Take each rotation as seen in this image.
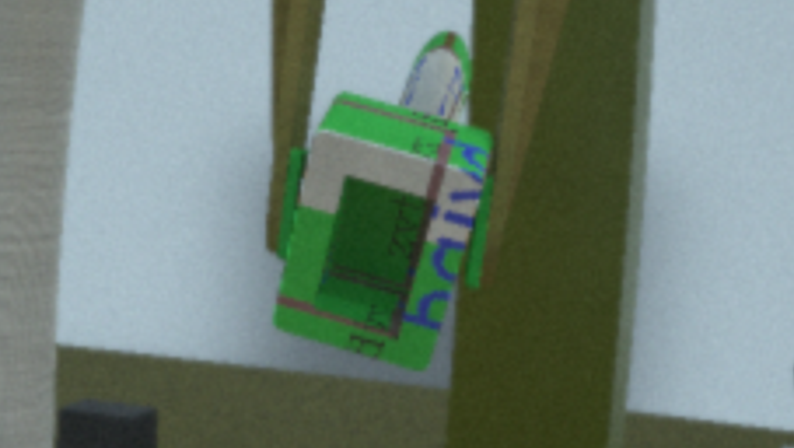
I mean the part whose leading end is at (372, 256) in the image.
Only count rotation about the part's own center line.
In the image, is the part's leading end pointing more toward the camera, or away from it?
toward
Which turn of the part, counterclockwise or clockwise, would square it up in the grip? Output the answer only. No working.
counterclockwise
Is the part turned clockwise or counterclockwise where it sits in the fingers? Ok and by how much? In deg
clockwise, 6.8°
